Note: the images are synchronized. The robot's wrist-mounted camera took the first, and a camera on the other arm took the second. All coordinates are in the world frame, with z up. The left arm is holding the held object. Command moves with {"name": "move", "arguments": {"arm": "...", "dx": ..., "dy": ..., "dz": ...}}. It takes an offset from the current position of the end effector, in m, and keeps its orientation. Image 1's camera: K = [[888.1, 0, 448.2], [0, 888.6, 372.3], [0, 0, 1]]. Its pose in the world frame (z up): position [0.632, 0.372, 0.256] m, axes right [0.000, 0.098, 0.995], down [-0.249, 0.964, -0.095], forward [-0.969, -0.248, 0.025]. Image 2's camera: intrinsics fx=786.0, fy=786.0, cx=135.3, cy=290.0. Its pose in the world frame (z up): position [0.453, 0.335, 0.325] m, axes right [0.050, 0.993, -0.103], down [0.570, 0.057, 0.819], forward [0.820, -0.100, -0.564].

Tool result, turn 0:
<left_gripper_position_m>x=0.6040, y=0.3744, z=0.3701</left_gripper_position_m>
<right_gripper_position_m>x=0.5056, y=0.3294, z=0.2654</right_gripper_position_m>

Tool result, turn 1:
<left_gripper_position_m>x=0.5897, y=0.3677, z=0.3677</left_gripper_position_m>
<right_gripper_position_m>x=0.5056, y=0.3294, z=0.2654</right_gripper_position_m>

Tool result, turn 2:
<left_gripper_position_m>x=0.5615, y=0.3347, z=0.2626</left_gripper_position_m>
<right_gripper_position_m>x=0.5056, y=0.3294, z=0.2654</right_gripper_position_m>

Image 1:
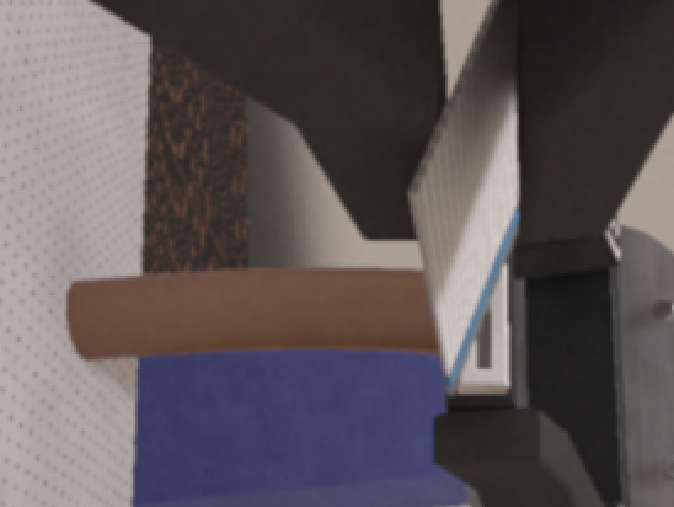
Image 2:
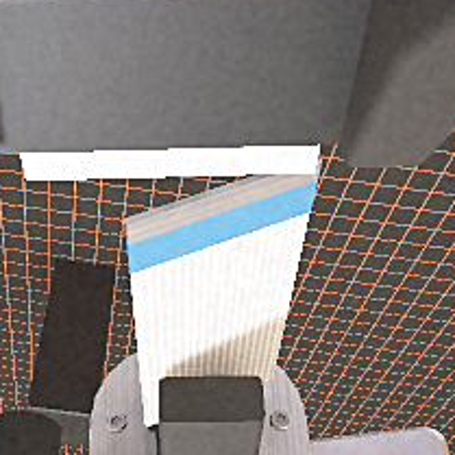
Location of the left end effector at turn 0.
x=0.6040, y=0.3744, z=0.3701
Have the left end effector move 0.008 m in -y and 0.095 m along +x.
{"name": "move", "arguments": {"arm": "left", "dx": 0.0950, "dy": -0.0080, "dz": 0.0000}}
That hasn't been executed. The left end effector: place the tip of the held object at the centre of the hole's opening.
{"name": "move", "arguments": {"arm": "left", "dx": -0.0056, "dy": -0.0063, "dz": 0.0008}}
